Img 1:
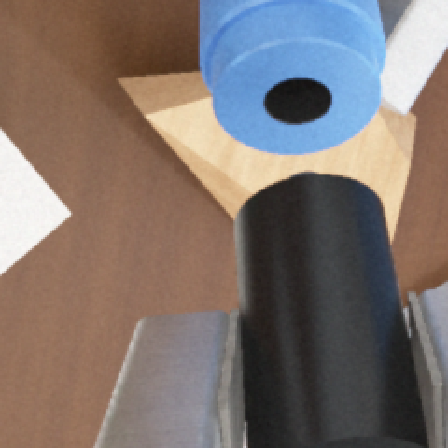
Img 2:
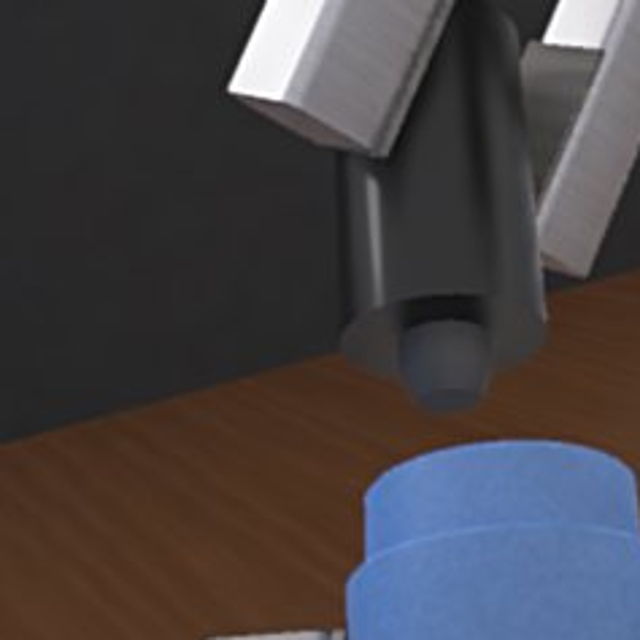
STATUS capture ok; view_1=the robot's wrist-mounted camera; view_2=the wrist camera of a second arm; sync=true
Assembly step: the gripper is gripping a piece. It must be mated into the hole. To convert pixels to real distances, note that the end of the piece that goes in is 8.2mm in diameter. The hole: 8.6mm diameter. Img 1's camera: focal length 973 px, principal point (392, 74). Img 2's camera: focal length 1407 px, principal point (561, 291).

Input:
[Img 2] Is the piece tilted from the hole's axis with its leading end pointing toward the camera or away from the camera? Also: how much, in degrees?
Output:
Away, 1.3 deg
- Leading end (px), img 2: (448, 401)
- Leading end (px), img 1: (305, 185)
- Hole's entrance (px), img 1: (298, 101)
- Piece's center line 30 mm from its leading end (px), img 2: (429, 111)
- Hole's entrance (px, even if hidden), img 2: (500, 490)
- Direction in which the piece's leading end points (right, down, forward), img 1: [-0.16, -0.70, 0.70]
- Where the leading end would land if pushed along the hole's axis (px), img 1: (300, 128)
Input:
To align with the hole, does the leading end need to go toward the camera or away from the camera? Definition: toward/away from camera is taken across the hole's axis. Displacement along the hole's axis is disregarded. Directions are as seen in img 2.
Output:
Toward
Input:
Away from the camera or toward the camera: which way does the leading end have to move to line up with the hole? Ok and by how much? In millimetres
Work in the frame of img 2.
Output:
Toward, 3 mm
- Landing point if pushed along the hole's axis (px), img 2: (453, 507)
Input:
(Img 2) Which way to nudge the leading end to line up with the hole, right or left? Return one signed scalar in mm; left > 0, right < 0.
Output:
-4
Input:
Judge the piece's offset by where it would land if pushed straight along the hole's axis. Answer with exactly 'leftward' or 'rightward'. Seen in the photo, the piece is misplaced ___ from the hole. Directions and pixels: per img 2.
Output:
leftward
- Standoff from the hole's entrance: 10 mm
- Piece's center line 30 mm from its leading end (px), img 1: (333, 408)
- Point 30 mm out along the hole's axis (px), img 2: (479, 179)
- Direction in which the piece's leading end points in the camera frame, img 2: [0.10, 0.89, -0.44]
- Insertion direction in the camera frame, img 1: [-0.14, -0.70, 0.70]
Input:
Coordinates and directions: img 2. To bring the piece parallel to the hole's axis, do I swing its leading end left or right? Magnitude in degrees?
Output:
Left, 0.7 deg
